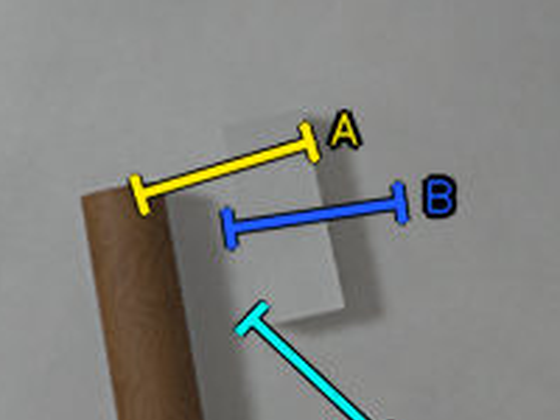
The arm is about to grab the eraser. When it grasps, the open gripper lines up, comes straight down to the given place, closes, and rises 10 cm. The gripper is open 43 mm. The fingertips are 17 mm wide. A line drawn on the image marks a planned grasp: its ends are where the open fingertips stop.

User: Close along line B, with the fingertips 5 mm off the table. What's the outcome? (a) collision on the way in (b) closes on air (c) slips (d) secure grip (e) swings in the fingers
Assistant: d
